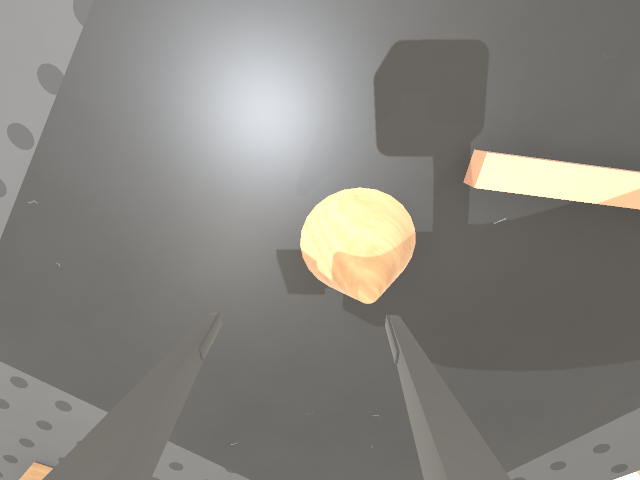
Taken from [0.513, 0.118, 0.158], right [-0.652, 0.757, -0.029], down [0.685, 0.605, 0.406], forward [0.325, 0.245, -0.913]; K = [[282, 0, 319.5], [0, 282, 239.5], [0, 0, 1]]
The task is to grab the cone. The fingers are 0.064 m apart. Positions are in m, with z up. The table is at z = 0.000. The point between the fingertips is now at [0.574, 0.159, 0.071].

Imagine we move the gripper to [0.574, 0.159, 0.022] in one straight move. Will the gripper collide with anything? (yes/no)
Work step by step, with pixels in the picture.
Path of the gripper's tip: [302, 319] to [310, 259]
Height above the table: 0.071 m to 0.022 m
After 0.018 m, a finger hits the cone at [379, 294].
Answer: yes

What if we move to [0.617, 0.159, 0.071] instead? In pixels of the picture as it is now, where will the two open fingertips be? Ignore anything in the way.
[168, 376] and [313, 378]

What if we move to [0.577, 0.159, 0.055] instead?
[229, 299] and [372, 301]
